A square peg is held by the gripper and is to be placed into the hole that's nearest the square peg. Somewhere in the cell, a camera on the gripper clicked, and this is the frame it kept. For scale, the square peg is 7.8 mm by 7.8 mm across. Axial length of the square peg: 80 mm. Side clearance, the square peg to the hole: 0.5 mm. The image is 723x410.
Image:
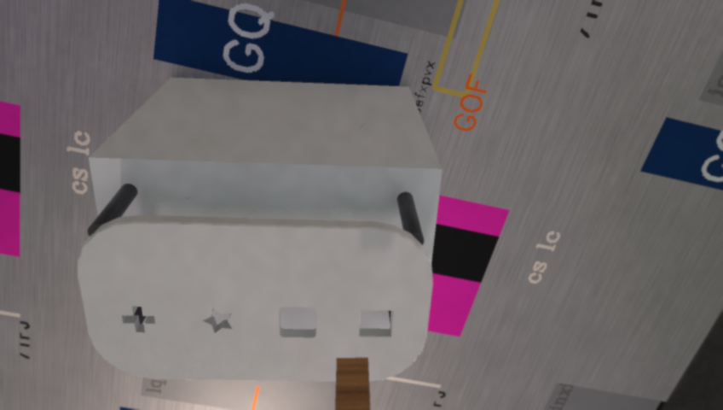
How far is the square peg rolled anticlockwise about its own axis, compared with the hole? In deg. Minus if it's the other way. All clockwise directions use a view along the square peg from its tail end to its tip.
3
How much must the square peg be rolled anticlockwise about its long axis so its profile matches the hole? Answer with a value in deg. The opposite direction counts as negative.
-3
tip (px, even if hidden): (352, 369)
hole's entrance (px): (375, 324)
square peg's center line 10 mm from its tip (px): (352, 398)
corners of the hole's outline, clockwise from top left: (360, 310), (392, 311), (390, 337), (359, 336)
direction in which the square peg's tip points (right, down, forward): [-0.02, -0.43, 0.90]
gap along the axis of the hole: 17.6 mm
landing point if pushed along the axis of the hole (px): (351, 325)
